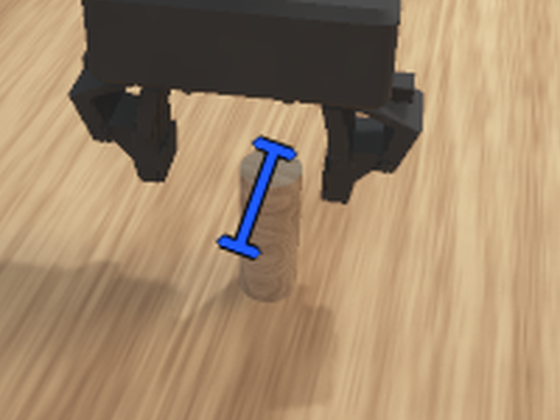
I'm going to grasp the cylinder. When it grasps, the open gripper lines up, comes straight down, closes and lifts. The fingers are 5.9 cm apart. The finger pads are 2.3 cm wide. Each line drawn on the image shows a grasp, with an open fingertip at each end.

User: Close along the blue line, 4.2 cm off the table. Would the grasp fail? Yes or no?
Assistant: No
